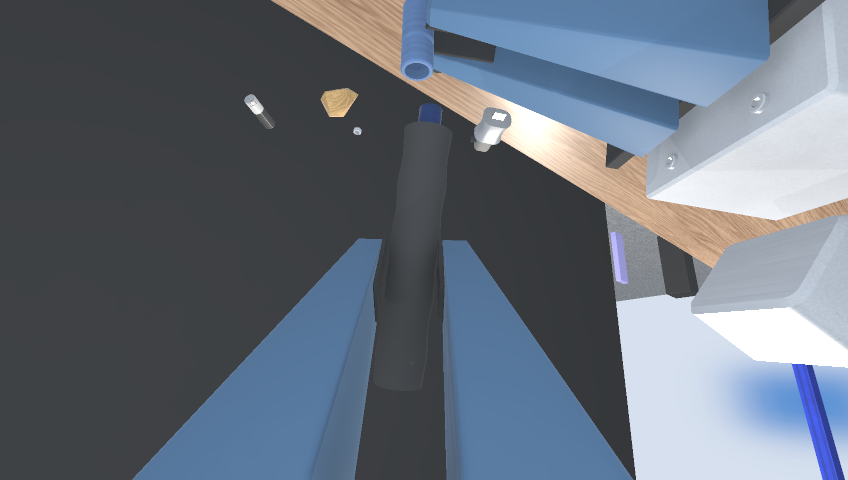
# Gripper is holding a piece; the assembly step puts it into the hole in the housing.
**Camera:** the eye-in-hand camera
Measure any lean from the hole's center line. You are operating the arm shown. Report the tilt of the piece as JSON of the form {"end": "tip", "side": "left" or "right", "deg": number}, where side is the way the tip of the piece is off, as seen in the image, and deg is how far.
{"end": "tip", "side": "right", "deg": 6}
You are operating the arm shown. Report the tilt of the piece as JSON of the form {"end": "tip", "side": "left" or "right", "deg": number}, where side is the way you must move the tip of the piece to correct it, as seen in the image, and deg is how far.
{"end": "tip", "side": "left", "deg": 6}
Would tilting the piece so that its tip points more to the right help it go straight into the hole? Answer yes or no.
no
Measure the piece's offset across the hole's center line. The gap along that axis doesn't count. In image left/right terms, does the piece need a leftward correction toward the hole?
Yes
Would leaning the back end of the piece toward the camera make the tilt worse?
No
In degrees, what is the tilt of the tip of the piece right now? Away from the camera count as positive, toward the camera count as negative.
-6°
